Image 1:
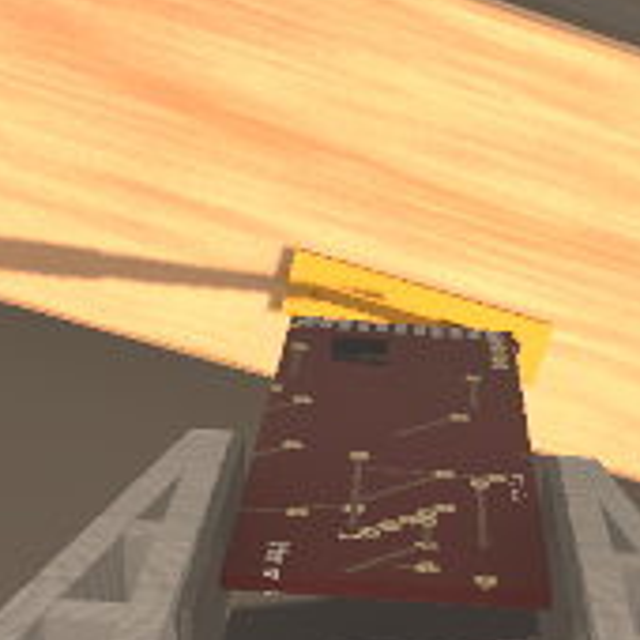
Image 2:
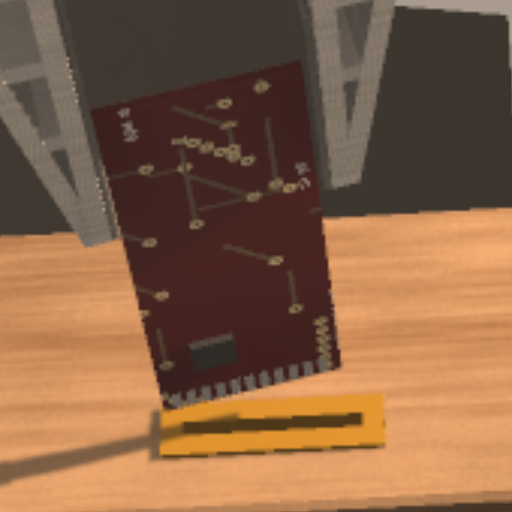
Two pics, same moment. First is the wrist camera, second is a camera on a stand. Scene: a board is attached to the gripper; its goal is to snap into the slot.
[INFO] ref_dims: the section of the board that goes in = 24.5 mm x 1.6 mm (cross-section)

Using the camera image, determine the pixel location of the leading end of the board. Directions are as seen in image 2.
[252, 385]
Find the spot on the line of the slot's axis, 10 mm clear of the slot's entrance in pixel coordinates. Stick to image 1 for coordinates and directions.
[416, 346]
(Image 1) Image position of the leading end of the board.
[403, 330]
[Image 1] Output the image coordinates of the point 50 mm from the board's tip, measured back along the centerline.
[392, 505]
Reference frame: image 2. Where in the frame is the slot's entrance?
[272, 424]
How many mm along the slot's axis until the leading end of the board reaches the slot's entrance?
8.8 mm
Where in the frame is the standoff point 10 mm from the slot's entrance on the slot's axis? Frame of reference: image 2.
[265, 387]
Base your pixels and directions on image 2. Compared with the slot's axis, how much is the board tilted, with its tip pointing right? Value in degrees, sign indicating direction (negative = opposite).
0
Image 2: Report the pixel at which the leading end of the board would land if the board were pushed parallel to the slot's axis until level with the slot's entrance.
[258, 418]
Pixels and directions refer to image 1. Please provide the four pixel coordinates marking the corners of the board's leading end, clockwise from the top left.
[291, 314], [513, 331], [512, 345], [291, 328]
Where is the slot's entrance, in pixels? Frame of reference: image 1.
[417, 320]
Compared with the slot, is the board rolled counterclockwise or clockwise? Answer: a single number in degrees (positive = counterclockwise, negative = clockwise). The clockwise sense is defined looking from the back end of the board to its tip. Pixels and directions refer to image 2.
12
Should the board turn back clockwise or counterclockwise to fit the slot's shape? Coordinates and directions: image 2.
clockwise
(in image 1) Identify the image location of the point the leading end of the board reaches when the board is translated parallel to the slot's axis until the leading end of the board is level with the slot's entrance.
[404, 307]
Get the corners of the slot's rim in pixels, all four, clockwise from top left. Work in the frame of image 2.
[181, 422], [362, 412], [363, 425], [181, 435]
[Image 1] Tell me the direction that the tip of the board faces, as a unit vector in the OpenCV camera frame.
[-0.05, -0.48, 0.87]
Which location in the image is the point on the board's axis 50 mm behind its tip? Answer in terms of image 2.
[212, 172]
